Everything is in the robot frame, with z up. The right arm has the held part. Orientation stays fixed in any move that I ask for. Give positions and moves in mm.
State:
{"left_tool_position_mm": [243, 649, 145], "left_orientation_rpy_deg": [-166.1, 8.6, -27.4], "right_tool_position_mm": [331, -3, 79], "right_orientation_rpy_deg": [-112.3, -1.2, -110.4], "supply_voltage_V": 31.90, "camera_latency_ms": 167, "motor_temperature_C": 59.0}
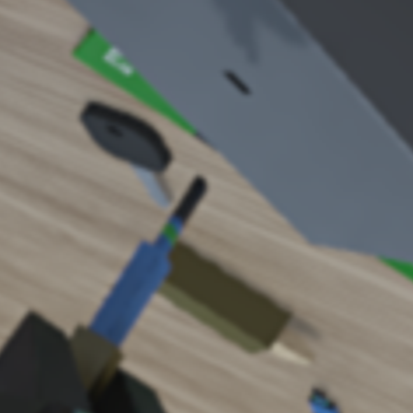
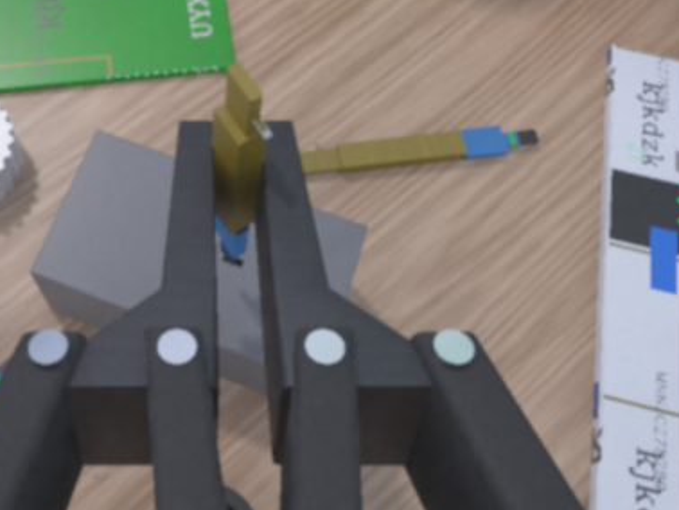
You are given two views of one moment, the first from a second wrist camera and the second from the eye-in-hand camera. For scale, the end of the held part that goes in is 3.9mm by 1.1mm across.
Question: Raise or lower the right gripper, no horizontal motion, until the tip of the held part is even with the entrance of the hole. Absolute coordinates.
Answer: [331, -3, 67]
